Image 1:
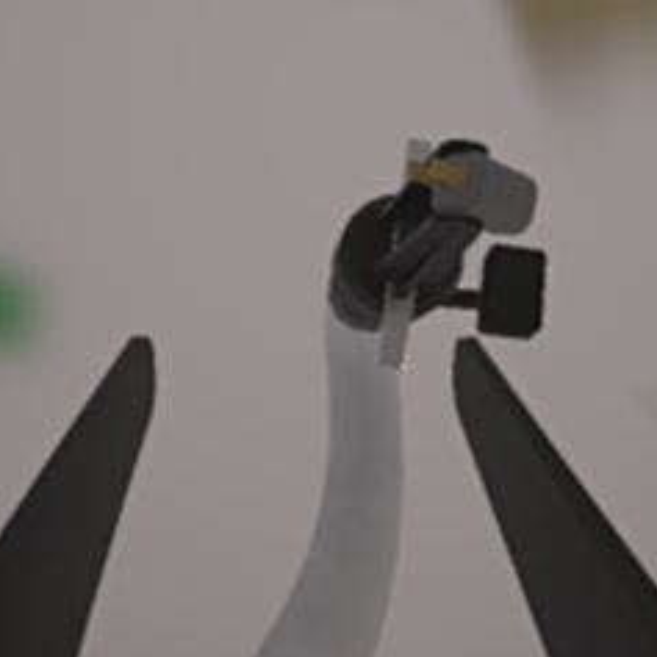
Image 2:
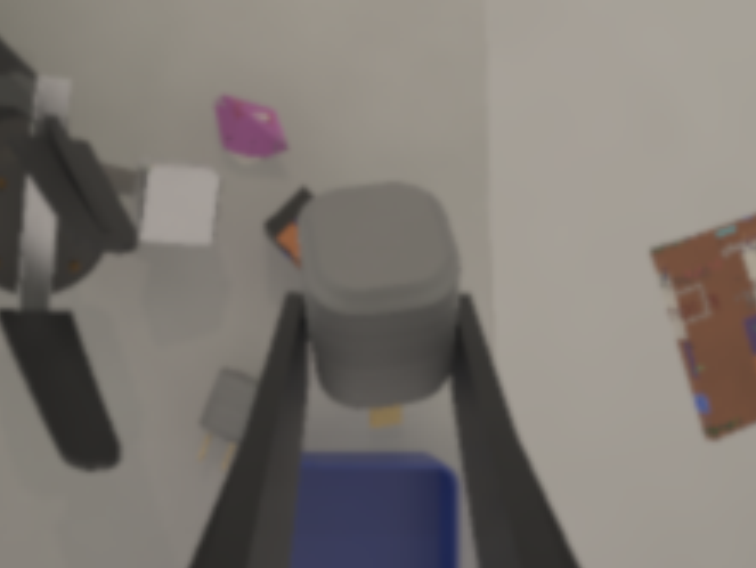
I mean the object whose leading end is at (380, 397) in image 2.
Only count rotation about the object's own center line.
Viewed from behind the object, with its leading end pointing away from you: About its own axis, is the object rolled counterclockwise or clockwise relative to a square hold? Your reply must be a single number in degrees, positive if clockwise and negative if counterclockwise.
-10
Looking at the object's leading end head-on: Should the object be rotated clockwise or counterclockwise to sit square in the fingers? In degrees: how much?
Counterclockwise, 10°
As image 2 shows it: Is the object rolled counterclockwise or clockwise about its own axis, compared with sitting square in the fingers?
Counterclockwise
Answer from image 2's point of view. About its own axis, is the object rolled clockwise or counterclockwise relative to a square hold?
Counterclockwise
